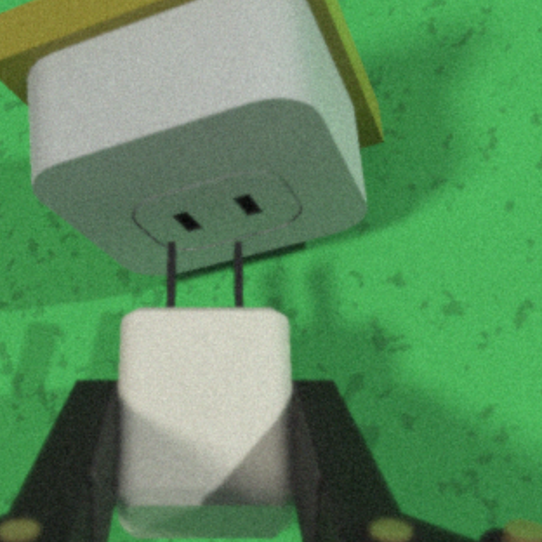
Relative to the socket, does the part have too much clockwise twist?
Yes.
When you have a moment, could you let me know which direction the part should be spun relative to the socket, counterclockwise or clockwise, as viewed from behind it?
Counterclockwise
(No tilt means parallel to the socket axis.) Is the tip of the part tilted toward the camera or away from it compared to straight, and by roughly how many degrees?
Away from the camera, 10.8°
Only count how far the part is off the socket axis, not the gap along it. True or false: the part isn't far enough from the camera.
False
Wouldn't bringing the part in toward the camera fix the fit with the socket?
Yes
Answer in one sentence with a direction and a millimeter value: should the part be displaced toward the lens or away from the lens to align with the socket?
It should be displaced 1 mm toward the lens.
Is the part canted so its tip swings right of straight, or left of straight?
Right
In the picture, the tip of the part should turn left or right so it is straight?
left
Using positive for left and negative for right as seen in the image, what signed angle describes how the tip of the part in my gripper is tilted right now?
-4.2°
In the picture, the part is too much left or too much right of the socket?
Too much left
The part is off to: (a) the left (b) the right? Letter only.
a
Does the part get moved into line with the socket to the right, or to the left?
right
